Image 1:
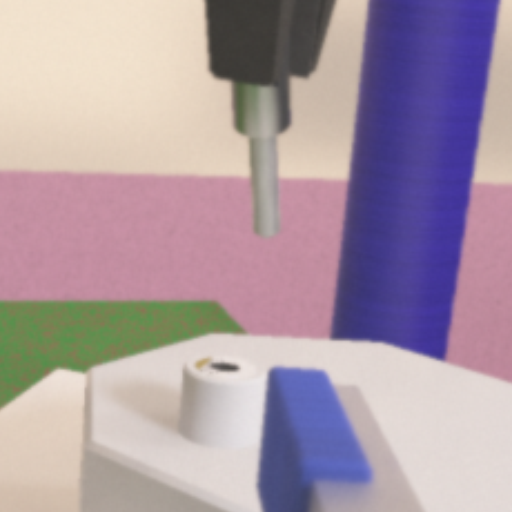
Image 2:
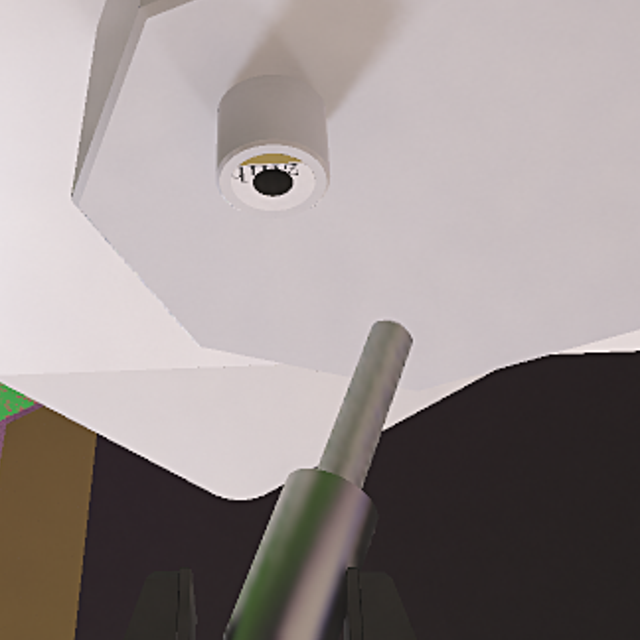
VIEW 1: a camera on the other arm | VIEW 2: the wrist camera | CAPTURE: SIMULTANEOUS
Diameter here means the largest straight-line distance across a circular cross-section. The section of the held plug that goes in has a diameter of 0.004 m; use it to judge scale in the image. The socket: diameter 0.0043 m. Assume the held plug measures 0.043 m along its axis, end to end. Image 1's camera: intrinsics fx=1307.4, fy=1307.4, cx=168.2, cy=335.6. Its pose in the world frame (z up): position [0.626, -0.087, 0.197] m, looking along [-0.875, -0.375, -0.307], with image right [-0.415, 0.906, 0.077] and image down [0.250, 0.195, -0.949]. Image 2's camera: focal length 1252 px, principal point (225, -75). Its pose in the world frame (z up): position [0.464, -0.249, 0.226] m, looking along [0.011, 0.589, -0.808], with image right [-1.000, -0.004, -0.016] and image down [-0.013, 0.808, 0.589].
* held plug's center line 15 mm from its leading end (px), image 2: (342, 469)
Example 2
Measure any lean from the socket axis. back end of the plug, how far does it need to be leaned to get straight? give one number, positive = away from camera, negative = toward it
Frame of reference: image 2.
+2°
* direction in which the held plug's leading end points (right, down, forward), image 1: [0.08, 0.79, 0.61]
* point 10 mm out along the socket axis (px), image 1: (231, 300)
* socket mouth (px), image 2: (273, 182)
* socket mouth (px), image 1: (225, 367)
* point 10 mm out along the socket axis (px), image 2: (274, 258)
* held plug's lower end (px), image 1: (267, 232)
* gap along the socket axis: 17.9 mm
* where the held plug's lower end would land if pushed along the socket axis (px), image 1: (255, 348)
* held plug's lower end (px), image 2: (393, 330)
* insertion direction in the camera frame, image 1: [-0.08, 0.95, 0.31]
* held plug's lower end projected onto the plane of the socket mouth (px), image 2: (378, 186)
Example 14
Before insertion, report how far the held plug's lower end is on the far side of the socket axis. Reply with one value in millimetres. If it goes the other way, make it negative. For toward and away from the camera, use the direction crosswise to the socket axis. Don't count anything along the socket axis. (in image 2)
1.4
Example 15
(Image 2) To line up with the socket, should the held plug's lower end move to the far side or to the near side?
near side
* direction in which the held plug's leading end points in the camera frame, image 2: [0.39, -0.54, 0.75]
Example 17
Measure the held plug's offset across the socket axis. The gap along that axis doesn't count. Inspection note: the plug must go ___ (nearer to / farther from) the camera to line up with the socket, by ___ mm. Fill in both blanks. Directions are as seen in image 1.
Nearer to, 10.3 mm
